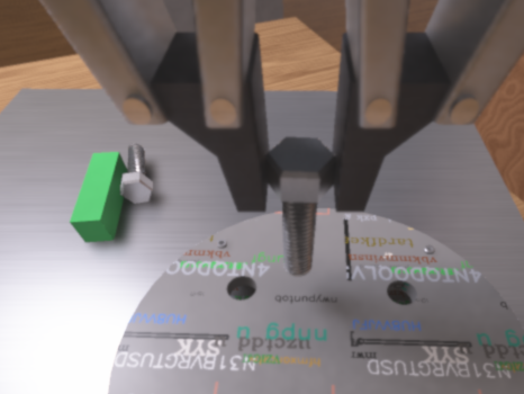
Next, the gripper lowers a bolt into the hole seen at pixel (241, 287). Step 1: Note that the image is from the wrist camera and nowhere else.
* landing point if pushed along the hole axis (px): (297, 290)
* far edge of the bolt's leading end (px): (295, 255)
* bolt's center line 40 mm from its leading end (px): (300, 162)
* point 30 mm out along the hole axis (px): (228, 231)
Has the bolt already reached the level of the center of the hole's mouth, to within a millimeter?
no
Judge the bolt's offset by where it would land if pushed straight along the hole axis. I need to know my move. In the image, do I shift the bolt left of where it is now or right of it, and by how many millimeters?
Left of it, 21 mm
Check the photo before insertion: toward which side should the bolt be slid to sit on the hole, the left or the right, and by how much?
The left, 21 mm
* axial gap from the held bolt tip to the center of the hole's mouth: 15 mm
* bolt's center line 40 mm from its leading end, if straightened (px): (298, 161)
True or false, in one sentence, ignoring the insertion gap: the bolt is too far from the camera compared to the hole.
False, it is not too far from the camera.
